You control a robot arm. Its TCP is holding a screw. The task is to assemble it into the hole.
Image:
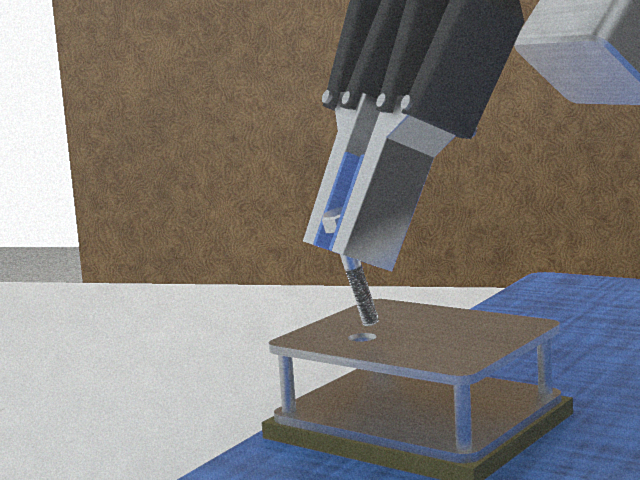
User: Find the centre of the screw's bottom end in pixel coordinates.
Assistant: (371,322)
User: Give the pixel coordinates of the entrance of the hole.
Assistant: (362,337)
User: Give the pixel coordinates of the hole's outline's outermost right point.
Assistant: (373,336)
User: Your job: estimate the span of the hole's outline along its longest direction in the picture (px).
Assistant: 22
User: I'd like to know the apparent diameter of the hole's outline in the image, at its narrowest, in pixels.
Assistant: 6
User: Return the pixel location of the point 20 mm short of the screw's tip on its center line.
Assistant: (354,269)
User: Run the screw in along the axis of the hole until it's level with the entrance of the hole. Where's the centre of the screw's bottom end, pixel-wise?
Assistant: (372,338)
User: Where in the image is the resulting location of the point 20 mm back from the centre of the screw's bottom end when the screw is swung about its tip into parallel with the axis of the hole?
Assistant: (367,265)
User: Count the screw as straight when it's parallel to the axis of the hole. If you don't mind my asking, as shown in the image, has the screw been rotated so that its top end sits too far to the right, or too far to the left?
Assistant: Its top end sits 14° too far to the left.
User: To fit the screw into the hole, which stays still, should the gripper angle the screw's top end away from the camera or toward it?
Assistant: Angle the top end 8 degrees away from the camera.
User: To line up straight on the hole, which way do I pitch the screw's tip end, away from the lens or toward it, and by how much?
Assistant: Toward the lens, 8°
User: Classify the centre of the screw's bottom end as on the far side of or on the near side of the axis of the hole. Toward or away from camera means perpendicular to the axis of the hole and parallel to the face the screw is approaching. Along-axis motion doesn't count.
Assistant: Near side
